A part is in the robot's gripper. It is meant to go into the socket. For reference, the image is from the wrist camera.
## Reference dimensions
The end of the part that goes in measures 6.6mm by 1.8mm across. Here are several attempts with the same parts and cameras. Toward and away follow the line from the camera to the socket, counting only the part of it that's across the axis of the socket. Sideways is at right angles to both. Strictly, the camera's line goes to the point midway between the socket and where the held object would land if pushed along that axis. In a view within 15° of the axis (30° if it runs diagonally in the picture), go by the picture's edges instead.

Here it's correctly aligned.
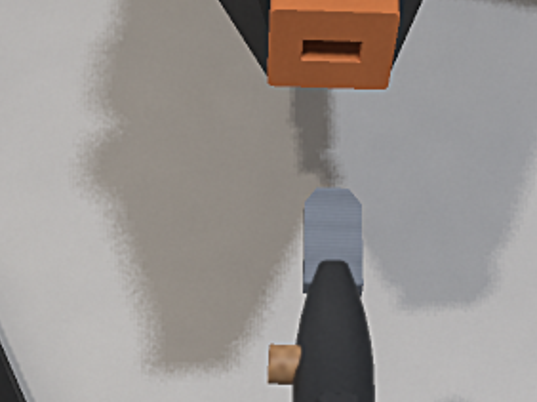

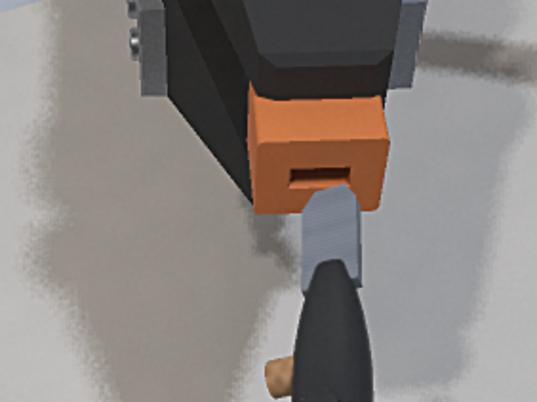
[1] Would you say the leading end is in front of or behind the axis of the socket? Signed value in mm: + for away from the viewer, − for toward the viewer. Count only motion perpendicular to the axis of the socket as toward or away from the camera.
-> -4
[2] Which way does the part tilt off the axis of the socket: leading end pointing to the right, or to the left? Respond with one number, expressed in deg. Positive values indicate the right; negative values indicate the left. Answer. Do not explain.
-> 6
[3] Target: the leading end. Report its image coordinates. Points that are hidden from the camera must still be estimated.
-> (331, 190)
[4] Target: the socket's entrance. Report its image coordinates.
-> (320, 177)
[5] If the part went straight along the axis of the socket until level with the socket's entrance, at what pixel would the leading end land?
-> (325, 151)

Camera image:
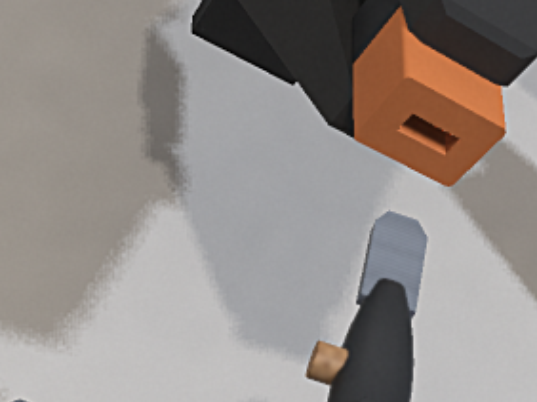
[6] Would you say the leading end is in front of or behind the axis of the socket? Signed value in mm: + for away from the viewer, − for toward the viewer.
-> -2
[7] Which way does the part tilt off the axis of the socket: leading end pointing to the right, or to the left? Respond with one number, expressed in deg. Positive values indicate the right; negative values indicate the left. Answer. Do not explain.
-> 8
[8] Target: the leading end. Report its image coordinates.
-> (402, 218)
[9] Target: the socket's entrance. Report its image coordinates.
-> (429, 134)
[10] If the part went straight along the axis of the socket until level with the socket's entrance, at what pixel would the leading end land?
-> (398, 128)

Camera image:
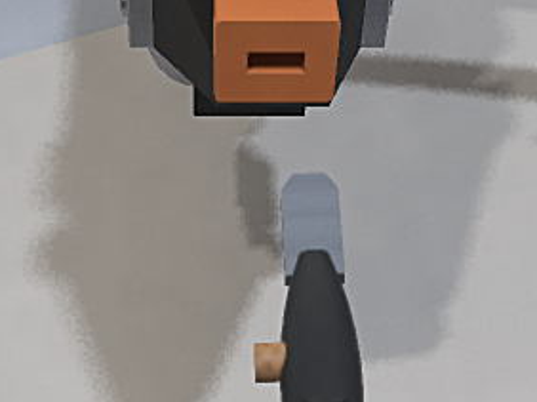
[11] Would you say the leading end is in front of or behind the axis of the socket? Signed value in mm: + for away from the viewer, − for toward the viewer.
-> -1
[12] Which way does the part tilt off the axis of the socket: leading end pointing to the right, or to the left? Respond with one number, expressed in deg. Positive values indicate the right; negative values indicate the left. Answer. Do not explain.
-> 2
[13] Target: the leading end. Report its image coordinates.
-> (308, 175)
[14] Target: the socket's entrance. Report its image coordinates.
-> (276, 62)
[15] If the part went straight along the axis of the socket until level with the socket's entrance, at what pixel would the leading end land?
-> (294, 49)

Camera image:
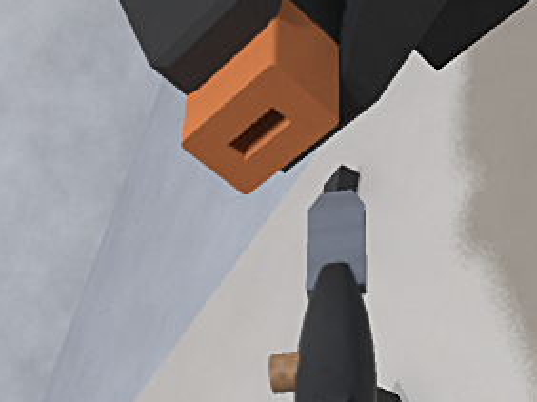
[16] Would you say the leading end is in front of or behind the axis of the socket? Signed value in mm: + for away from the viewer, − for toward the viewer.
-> 4
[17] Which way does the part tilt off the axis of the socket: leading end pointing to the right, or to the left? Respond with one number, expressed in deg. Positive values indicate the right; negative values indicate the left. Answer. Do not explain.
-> 0
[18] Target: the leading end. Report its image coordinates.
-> (336, 194)
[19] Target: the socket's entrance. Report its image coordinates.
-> (258, 133)
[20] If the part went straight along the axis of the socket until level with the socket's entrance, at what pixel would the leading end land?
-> (337, 160)

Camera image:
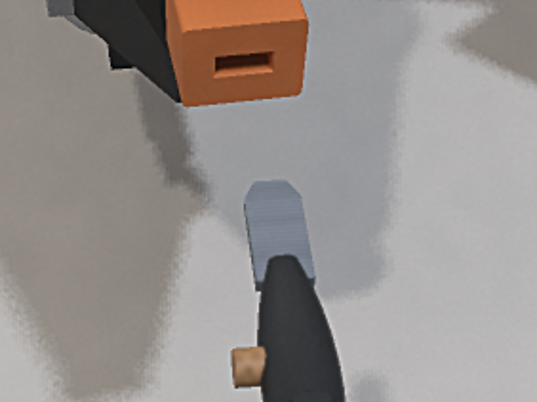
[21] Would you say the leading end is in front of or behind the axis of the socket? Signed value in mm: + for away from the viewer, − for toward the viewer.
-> -2
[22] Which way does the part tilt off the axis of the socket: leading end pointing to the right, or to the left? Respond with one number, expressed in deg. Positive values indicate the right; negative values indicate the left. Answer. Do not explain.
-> 5
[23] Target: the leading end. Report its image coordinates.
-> (269, 183)
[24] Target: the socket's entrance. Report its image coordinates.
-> (244, 64)
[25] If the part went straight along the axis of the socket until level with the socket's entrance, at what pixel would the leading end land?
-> (233, 57)

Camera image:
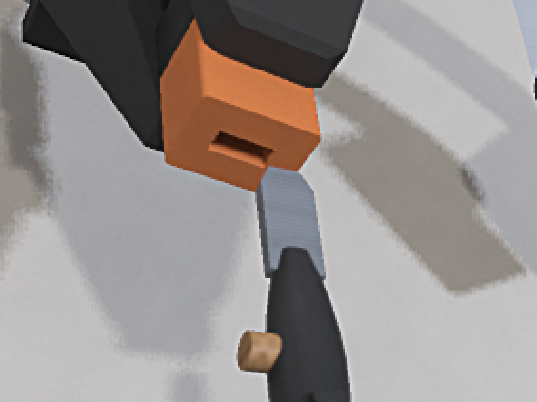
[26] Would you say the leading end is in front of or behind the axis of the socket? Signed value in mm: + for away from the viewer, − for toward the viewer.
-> -3
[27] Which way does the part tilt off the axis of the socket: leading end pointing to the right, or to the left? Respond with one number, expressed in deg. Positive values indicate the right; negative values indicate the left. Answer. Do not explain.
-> 0
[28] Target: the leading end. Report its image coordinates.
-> (282, 172)
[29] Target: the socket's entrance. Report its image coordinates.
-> (242, 149)
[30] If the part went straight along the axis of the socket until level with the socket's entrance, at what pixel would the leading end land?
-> (276, 128)

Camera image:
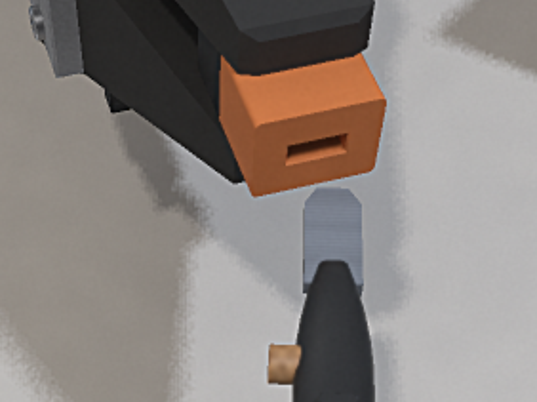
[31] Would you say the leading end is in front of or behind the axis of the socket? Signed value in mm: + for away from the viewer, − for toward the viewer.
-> 1
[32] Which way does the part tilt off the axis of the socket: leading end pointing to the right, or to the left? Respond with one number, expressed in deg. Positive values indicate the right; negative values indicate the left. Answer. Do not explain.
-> 17
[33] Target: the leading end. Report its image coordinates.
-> (332, 191)
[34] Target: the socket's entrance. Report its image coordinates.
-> (317, 149)
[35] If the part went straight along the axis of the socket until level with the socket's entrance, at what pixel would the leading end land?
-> (316, 158)
